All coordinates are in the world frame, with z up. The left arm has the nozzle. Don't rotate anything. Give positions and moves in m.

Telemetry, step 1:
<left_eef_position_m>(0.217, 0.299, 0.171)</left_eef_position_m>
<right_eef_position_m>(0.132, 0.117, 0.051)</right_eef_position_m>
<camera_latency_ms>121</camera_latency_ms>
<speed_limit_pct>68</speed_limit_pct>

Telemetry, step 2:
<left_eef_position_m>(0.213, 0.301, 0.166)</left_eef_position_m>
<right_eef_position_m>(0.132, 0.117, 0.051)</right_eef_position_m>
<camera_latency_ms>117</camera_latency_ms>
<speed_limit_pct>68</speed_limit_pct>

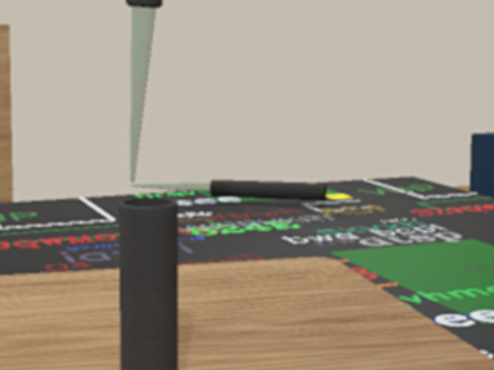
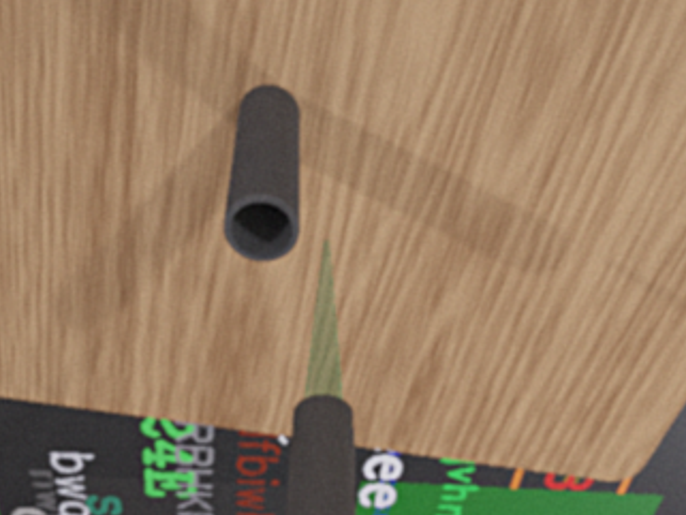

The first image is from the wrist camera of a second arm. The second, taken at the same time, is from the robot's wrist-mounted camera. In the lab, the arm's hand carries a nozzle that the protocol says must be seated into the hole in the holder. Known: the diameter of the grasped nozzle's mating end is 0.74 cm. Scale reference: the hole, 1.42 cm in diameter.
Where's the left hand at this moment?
(0.213, 0.301, 0.166)

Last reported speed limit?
68%

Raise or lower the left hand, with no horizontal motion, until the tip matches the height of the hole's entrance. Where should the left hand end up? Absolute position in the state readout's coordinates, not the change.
(0.213, 0.301, 0.162)

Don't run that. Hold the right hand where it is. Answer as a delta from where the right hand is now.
(0.000, 0.000, 0.000)
